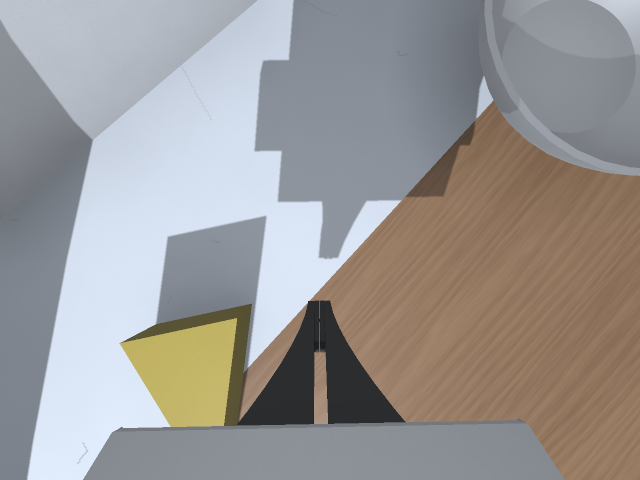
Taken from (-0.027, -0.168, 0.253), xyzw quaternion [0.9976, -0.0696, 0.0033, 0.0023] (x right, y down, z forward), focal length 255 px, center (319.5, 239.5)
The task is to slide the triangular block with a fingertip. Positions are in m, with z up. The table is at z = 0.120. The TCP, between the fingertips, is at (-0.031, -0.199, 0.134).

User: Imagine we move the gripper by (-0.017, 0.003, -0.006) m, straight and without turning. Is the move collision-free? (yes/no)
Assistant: yes

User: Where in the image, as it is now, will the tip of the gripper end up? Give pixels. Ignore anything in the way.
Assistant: (283, 302)
